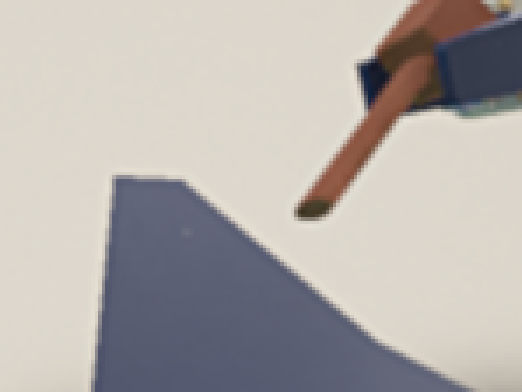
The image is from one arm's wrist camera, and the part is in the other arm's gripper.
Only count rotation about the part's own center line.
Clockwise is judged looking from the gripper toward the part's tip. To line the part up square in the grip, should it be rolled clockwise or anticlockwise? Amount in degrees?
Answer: 13.0° anticlockwise
